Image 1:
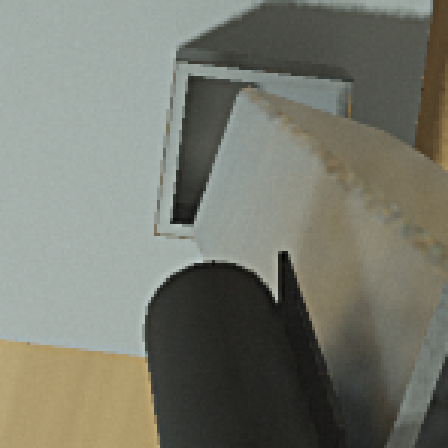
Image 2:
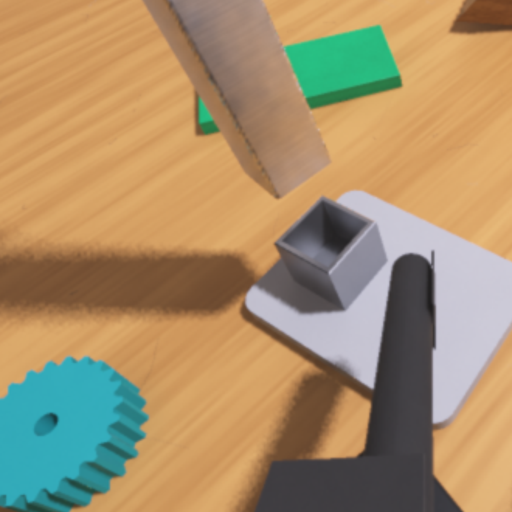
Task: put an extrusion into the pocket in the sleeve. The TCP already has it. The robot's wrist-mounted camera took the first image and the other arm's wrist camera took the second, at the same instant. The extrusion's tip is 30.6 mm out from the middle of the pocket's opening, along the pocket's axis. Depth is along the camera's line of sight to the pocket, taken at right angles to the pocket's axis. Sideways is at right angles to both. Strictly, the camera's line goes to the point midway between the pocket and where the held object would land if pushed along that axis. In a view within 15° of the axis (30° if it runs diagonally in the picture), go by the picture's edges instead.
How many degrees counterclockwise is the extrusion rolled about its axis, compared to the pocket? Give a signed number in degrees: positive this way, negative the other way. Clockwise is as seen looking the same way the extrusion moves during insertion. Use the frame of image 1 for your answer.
-12
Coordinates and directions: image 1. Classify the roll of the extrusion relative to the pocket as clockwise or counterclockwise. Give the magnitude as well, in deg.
clockwise, 12°
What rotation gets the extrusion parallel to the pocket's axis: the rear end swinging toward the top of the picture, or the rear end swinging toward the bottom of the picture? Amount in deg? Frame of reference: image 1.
up, 1°
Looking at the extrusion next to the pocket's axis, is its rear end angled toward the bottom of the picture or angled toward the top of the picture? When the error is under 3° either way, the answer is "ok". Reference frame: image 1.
ok
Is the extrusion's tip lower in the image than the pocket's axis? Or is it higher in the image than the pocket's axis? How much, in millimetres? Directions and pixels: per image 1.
0 mm
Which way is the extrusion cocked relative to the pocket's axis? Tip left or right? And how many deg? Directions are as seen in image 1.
left, 5°
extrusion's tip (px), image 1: (292, 187)
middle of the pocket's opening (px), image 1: (253, 158)
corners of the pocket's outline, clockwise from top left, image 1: (187, 74), (338, 92), (319, 241), (169, 223)
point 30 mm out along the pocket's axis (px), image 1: (259, 188)
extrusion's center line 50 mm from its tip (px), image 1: (364, 264)
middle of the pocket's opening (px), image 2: (325, 231)
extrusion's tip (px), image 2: (287, 166)
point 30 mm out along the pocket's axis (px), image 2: (299, 170)
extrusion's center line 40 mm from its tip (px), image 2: (227, 48)
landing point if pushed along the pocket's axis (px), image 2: (315, 228)
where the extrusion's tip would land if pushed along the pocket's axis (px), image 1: (282, 156)
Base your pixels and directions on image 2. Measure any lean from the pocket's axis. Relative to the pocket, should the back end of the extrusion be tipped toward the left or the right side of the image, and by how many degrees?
Toward the right side, 3 degrees
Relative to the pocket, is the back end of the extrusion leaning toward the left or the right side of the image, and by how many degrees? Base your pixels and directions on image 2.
Toward the left side, 3 degrees
